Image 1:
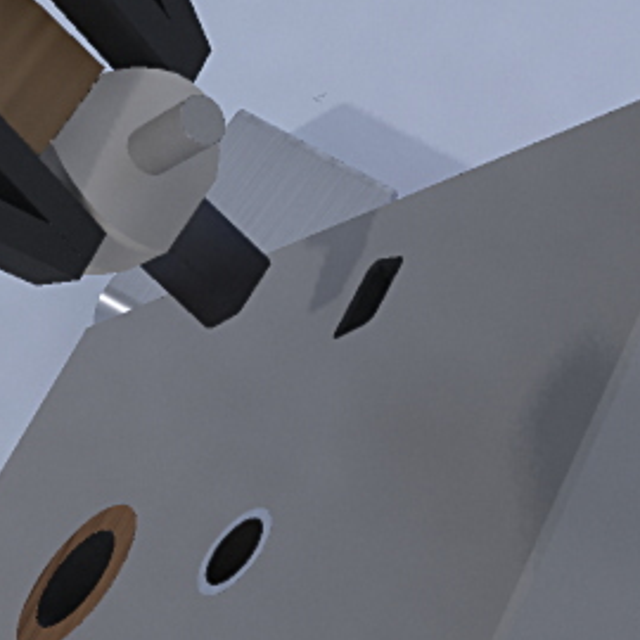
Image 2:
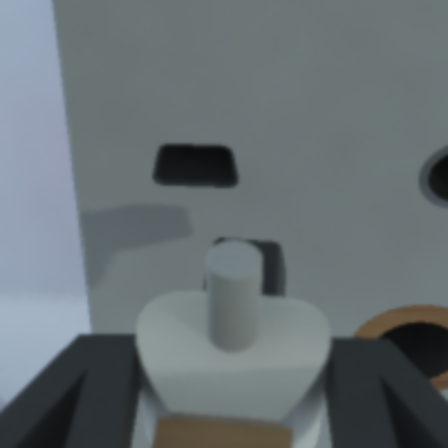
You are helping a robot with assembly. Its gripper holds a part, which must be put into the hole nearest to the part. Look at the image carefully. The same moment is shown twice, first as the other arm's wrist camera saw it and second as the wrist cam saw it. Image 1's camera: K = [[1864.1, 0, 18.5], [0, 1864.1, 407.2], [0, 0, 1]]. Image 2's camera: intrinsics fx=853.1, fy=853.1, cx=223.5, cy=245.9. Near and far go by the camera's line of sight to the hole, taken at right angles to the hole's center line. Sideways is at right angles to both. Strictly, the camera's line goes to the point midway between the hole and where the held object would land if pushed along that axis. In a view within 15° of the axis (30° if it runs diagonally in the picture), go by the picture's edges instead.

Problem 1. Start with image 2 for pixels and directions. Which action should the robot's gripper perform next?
Tilt the part's back end 4° to the right, pivoting on its tip. Shift the part 6 mm to the left and 4 mm toward the viewer. Then push it straight in.

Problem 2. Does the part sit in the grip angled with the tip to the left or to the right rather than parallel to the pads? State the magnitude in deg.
right, 5°

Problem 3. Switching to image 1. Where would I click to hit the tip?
[242, 292]

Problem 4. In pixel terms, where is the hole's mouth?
[370, 294]

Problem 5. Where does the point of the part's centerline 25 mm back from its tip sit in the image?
[41, 103]

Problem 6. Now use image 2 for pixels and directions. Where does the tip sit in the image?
[247, 255]

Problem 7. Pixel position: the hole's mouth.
[195, 165]

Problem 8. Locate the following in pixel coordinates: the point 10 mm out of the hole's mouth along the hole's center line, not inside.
[189, 226]

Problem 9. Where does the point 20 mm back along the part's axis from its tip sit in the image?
[228, 413]

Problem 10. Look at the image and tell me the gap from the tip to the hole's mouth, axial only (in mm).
9 mm

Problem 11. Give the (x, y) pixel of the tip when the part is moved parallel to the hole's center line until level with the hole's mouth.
[248, 199]

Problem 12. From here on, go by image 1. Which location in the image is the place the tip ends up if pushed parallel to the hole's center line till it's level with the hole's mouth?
[314, 353]

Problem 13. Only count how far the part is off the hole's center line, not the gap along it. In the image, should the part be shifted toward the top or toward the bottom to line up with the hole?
Toward the top

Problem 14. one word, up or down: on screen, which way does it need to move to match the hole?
up
